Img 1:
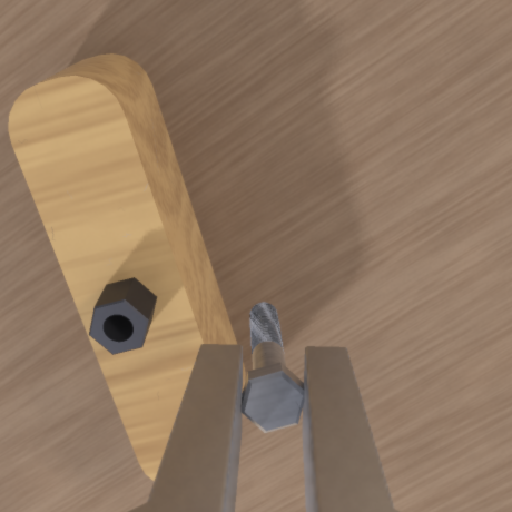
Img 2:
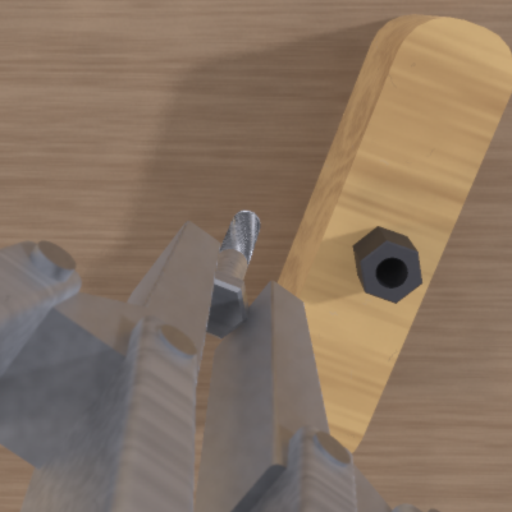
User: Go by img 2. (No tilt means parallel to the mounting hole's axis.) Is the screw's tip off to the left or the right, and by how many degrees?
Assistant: The right, 8°
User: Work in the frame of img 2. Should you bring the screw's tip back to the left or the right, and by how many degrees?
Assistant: The left, 8°
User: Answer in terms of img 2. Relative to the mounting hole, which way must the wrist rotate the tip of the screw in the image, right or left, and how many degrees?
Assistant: Left, 8 degrees
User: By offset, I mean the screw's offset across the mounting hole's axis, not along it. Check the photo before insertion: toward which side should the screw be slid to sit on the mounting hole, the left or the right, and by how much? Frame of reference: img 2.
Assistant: The right, 25.5 mm
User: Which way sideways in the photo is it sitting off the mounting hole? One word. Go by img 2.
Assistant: left
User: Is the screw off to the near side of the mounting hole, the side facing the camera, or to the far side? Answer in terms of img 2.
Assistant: near
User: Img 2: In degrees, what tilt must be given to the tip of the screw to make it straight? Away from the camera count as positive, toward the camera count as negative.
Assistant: +2°
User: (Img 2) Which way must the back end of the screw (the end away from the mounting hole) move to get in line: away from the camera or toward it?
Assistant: Toward it
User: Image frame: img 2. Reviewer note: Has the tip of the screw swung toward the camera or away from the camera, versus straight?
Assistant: The tip has swung 2° toward the camera.
